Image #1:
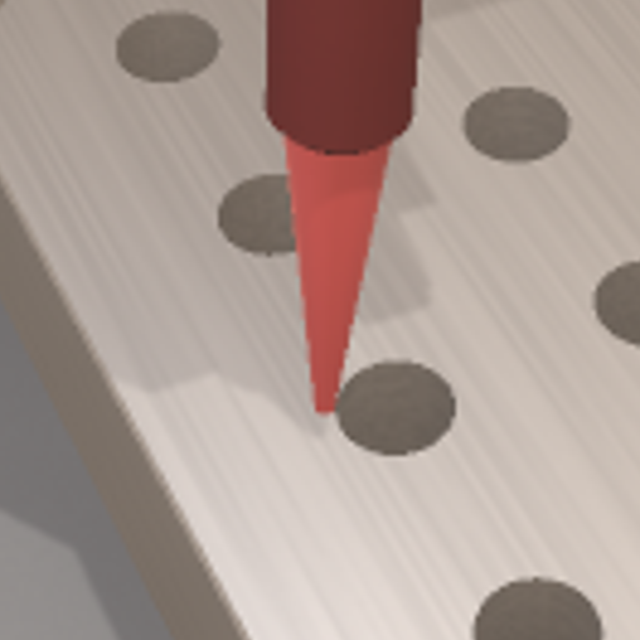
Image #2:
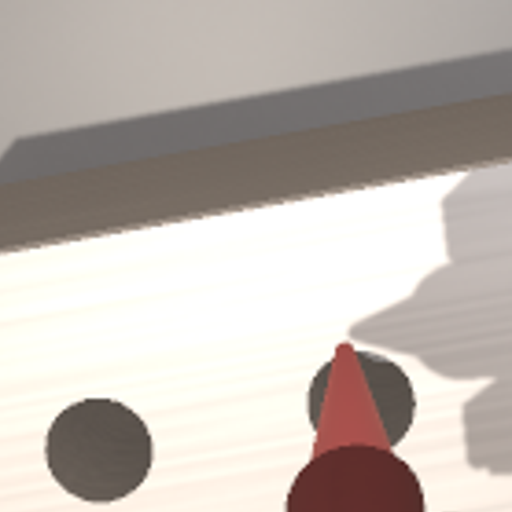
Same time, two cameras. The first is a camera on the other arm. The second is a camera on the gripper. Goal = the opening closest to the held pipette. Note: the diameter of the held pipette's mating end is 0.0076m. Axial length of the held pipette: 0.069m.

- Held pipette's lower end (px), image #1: (324, 408)
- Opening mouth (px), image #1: (395, 407)
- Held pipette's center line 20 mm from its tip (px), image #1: (335, 194)
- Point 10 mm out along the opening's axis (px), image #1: (392, 323)
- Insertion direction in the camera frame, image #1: [0.00, 0.64, 0.77]
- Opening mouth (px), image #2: (361, 404)
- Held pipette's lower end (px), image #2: (344, 350)
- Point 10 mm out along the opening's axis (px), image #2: (348, 444)
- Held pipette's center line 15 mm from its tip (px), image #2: (350, 431)
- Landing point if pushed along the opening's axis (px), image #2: (348, 338)
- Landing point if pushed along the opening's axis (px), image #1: (326, 434)
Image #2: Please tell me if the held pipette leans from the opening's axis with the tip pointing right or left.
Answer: Left
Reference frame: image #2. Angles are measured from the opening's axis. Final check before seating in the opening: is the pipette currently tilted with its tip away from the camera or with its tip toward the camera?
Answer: It is tilted with its tip 4° toward the camera.
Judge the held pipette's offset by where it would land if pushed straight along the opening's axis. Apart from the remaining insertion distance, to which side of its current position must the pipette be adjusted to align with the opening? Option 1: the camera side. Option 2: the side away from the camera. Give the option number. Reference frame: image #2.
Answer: 2
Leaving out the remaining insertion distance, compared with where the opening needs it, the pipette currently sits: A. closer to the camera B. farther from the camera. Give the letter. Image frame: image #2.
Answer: A
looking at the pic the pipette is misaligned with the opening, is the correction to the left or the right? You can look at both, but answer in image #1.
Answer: to the right
